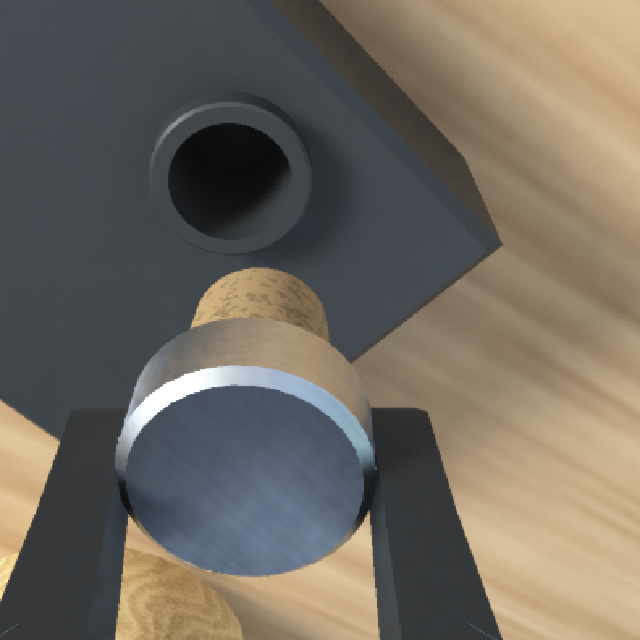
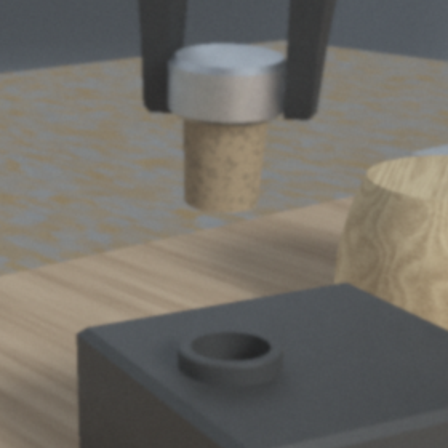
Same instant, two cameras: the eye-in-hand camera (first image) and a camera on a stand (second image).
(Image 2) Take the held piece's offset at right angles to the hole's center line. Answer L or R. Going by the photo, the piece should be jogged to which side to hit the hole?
R
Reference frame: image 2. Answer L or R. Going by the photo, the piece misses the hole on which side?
L
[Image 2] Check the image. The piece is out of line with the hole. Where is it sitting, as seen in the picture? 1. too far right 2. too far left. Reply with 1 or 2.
2
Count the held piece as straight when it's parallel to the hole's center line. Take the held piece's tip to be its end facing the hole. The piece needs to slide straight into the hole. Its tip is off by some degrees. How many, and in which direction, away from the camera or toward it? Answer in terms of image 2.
4.6 degrees, away from the camera.
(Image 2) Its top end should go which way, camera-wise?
Away from the camera.
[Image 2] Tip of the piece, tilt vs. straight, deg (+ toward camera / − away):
-4.6°
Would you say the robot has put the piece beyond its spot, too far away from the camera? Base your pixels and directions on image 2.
Yes
